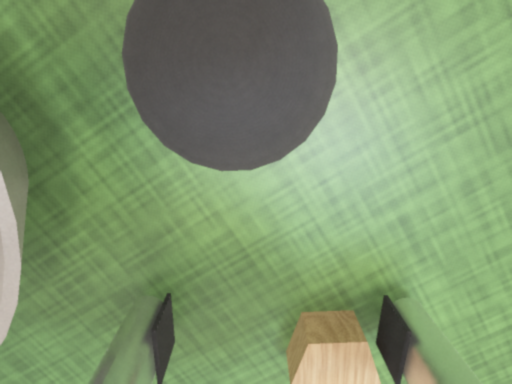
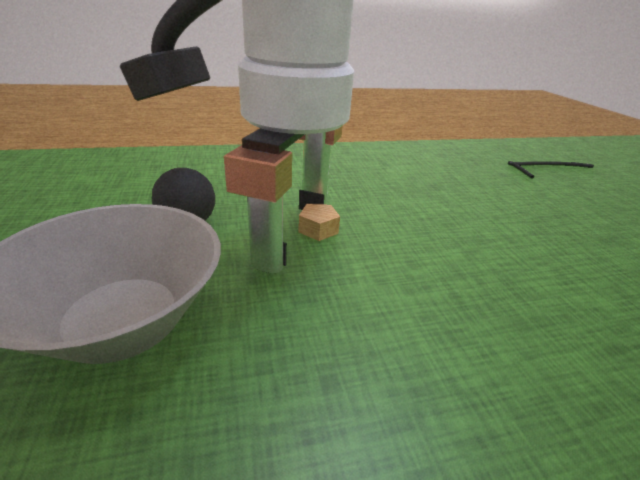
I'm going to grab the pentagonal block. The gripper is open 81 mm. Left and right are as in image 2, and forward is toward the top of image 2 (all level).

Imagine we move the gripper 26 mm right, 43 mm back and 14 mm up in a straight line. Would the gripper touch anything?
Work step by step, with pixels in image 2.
Path of the gripper's tip: (293, 234) to (327, 251)
Height above the table: 4 mm to 18 mm
After 6 mm, a finger hits the pentagonal block at (326, 205).
Answer: Yes.
